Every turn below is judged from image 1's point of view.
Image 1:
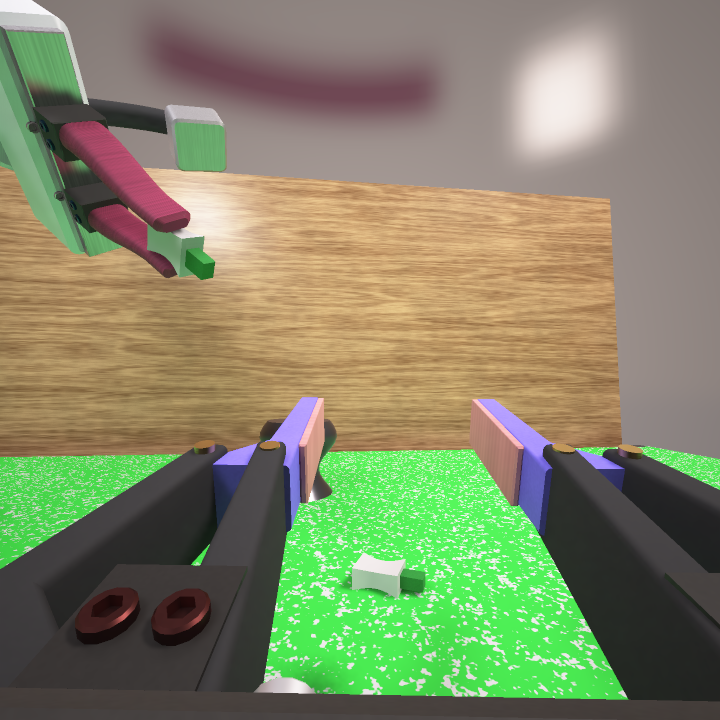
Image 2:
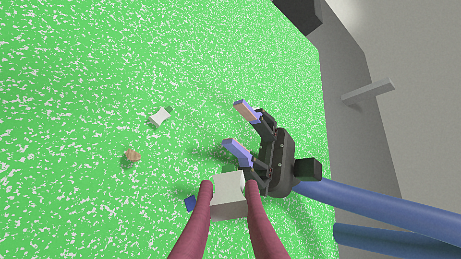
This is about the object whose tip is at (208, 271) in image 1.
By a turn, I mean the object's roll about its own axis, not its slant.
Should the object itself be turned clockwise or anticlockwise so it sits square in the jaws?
anticlockwise
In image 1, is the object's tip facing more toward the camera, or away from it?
toward
